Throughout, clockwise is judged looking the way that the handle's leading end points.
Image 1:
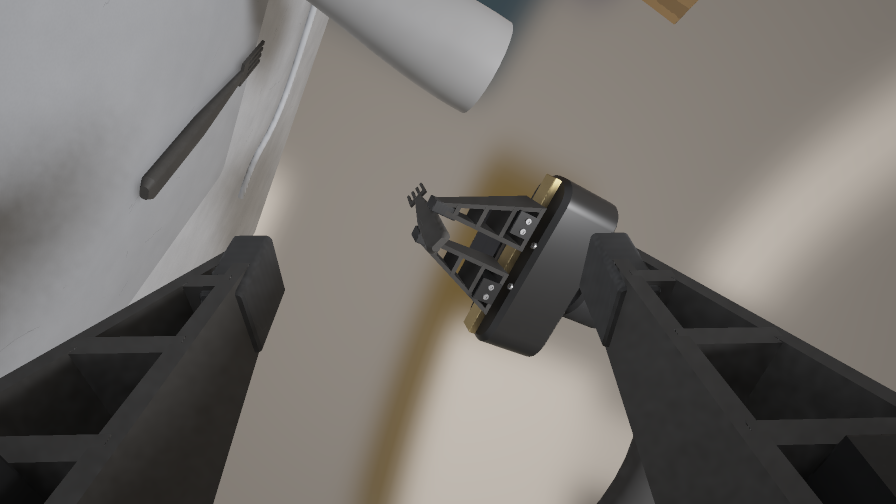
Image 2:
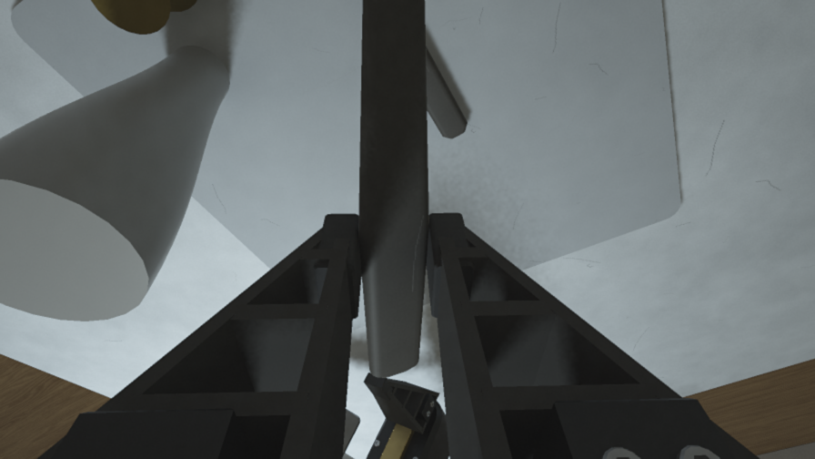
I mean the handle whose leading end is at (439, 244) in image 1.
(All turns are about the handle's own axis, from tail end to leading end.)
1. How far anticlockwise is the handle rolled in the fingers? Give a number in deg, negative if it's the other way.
18
